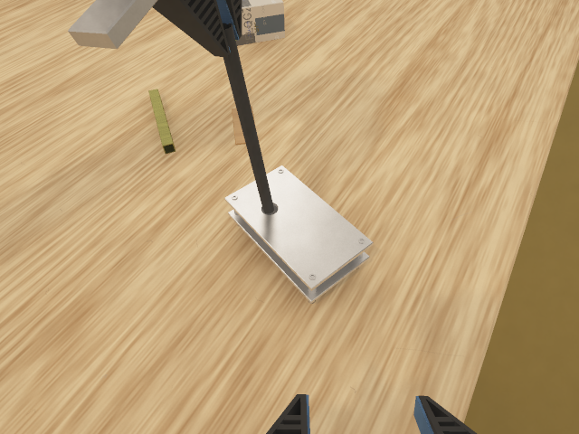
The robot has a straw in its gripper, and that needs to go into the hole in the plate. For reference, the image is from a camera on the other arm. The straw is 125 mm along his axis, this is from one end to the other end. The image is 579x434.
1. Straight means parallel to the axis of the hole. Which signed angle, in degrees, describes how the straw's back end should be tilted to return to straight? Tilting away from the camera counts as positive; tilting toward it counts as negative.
-2°
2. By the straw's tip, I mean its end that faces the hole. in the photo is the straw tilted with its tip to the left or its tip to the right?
right
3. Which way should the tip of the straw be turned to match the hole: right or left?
Left
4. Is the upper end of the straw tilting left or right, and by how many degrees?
Left, 5 degrees
